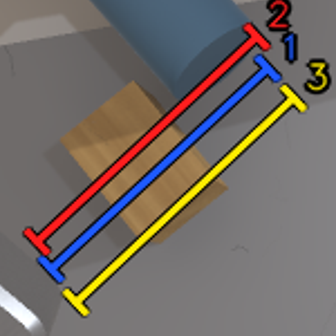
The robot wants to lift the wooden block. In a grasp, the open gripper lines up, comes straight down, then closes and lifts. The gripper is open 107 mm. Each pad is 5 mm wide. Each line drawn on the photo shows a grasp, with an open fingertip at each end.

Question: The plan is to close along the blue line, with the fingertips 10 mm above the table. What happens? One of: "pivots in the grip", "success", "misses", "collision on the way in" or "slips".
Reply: success
